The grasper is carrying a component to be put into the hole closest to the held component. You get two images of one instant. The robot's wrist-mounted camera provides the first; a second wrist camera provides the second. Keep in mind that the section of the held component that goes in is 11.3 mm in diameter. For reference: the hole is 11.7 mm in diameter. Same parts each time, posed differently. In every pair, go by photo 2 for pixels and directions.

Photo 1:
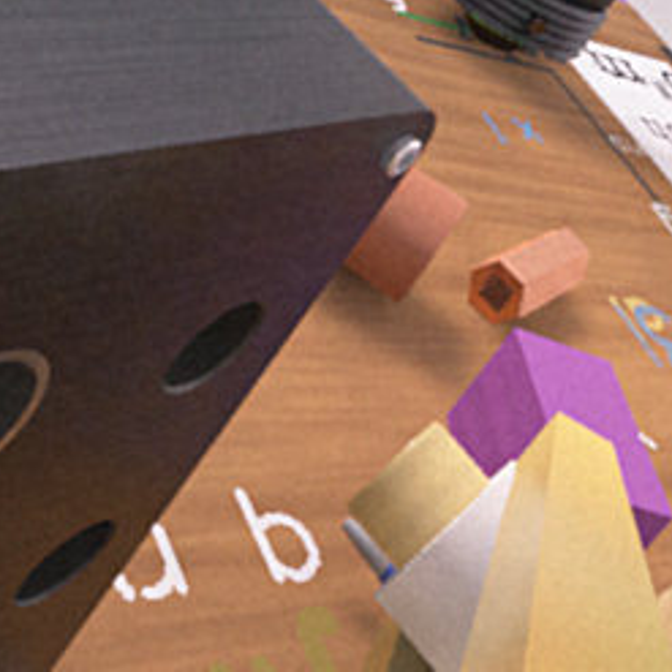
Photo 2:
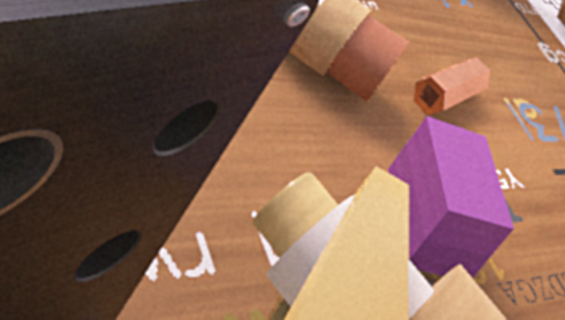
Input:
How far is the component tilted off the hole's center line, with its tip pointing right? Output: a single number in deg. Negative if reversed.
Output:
-1
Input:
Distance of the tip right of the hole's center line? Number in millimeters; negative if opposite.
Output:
+4.8
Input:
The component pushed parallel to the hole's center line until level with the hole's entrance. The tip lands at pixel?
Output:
x=206, y=101

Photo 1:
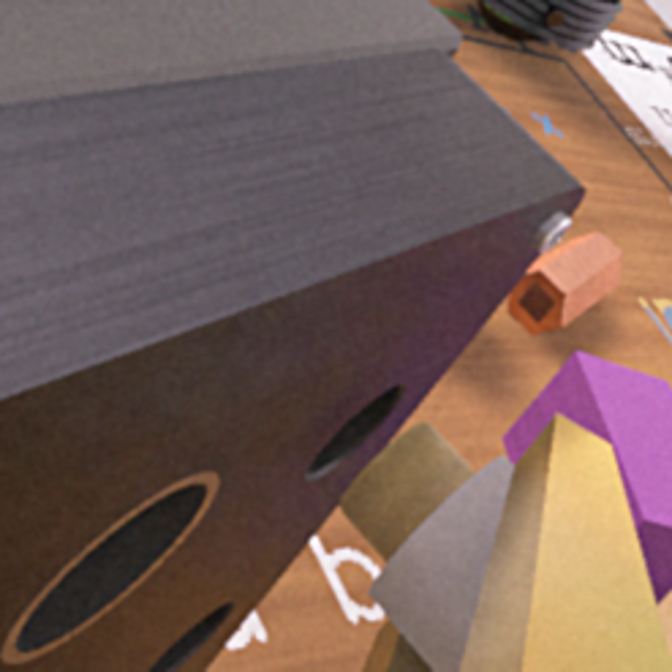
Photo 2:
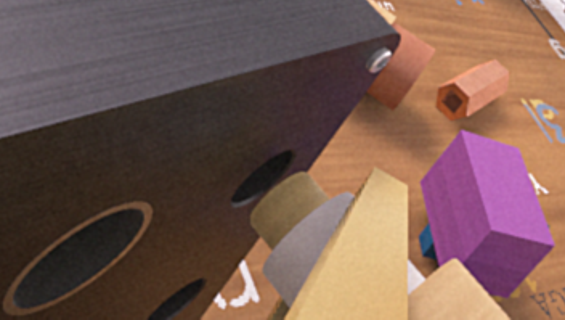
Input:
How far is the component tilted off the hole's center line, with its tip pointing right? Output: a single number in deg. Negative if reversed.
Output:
0
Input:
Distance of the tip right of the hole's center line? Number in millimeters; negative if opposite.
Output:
-0.1
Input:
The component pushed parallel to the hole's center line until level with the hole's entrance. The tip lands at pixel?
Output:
x=263, y=178

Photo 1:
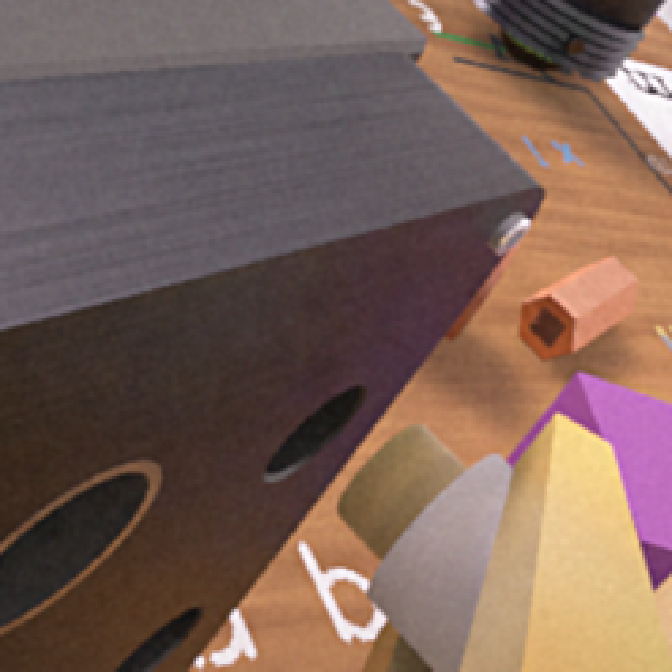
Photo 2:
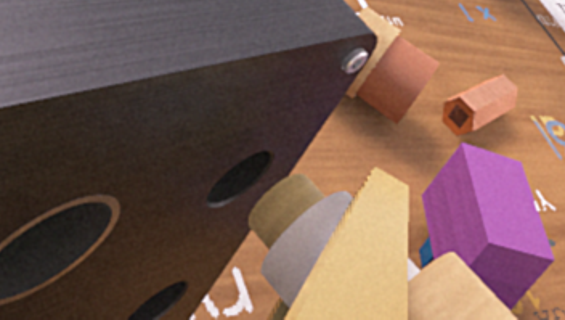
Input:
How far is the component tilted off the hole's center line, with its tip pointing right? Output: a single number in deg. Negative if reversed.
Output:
-3
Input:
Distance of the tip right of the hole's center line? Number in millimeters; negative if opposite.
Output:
+2.3
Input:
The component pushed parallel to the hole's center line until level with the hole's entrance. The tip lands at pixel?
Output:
x=254, y=169
